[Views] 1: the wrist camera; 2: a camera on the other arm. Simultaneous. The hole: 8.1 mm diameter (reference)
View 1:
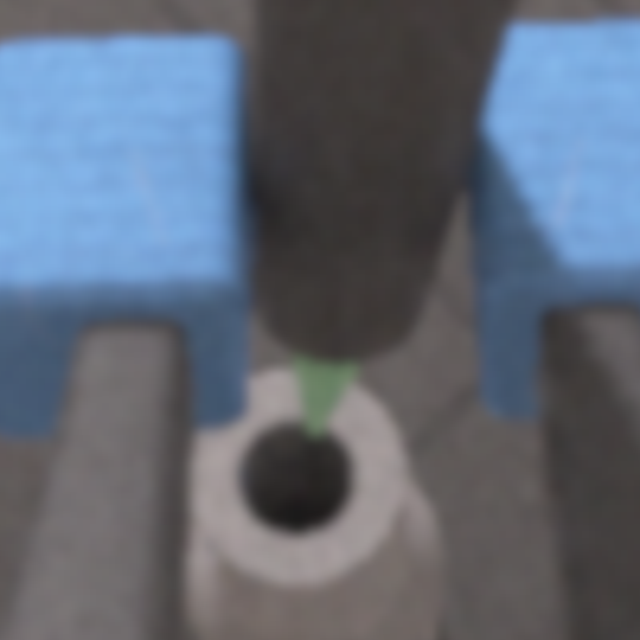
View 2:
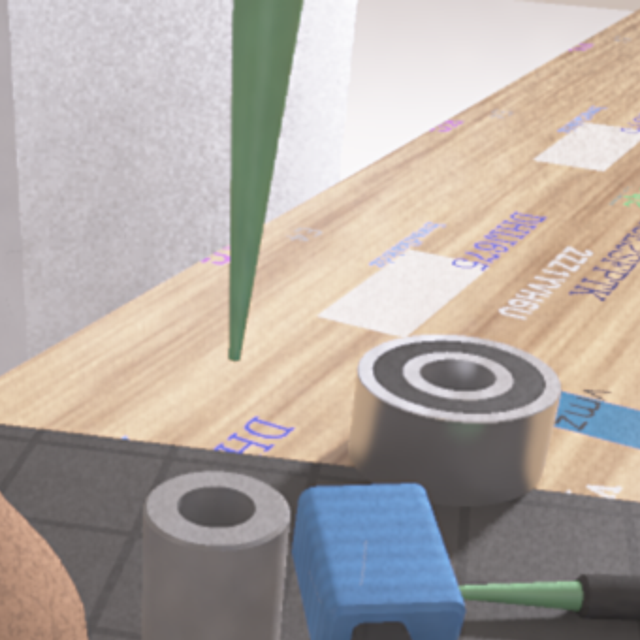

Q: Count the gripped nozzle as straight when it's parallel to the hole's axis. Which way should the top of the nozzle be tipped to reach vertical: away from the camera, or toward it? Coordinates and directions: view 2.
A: away

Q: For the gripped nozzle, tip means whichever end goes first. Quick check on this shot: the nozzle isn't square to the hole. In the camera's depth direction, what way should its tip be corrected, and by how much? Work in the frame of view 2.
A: Toward the camera, 2°

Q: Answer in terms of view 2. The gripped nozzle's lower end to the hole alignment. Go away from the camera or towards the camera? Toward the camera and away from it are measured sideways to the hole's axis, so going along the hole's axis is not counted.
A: Away

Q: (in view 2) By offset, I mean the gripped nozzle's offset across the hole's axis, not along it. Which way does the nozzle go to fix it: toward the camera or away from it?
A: Away from the camera, 1.3 mm.

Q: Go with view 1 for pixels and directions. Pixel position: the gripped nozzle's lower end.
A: [315, 424]

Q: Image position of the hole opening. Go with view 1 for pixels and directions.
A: [296, 477]

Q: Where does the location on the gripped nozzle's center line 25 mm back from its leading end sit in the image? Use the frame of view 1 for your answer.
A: [331, 322]

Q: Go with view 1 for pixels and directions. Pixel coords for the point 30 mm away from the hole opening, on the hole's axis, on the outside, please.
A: [279, 378]

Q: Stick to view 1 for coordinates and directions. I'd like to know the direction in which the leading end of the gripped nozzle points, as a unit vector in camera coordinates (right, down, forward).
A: [-0.06, 0.32, 0.94]

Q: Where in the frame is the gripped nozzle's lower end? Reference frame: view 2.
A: [234, 358]

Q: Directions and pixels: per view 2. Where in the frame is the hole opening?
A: [216, 506]

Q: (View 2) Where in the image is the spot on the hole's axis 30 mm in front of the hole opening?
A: [228, 218]

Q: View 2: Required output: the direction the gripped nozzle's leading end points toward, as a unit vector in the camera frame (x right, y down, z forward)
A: [-0.02, 0.80, 0.59]

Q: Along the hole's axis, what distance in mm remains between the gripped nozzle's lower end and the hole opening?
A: 17.1 mm

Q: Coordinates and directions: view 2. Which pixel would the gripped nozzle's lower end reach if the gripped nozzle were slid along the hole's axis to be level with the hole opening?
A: [226, 513]

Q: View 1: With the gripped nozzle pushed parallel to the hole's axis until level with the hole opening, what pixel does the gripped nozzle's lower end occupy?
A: [321, 475]
